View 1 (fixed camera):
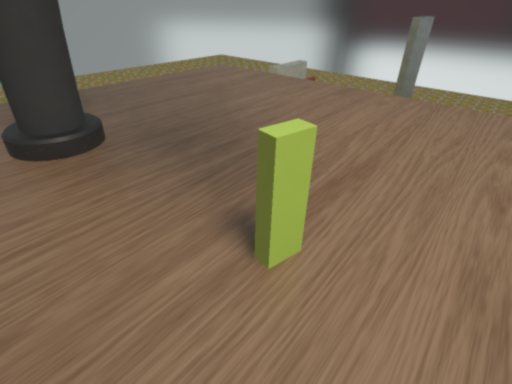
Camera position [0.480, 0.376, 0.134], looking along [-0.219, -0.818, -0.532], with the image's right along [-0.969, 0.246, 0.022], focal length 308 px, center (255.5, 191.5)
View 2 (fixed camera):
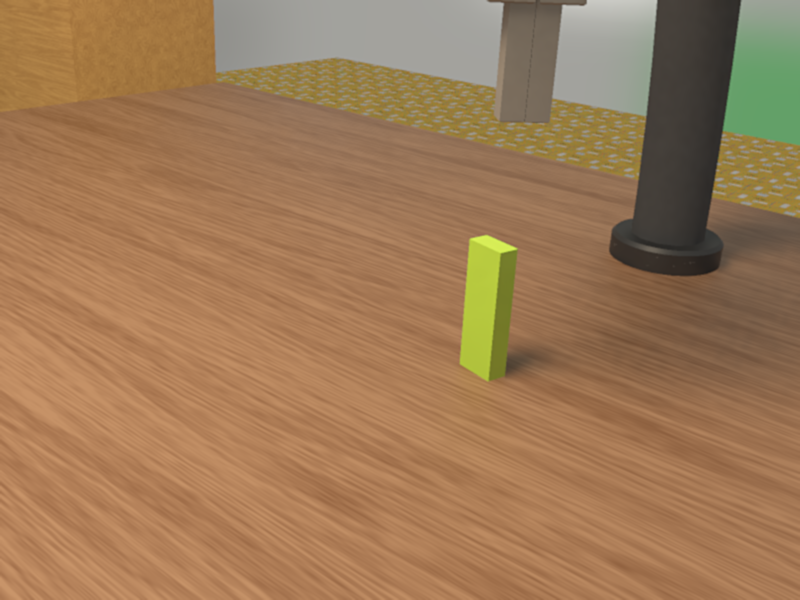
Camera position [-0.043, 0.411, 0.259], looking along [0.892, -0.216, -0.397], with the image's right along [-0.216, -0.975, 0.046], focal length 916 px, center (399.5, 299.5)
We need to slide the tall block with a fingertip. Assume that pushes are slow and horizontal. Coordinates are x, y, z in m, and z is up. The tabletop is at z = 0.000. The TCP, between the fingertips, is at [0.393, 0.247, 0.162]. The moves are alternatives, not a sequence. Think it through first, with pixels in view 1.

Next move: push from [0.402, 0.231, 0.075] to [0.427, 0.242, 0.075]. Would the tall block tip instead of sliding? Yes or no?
Center of mass: [282, 198]
Path: [327, 129] to [289, 140]
The push is 0.075 m up, and the edge of the base is 0.013 m past the center of mass.
Tipping takes table friction over about 0.2, and most tables have more.
Answer: Yes

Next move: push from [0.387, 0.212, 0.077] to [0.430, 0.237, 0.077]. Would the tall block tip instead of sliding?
Center of mass: [282, 198]
Path: [336, 112] to [281, 132]
The push is 0.077 m up, and the edge of the base is 0.014 m past the center of mass.
Tipping takes table friction over about 0.2, and most tables have more.
Answer: Yes.
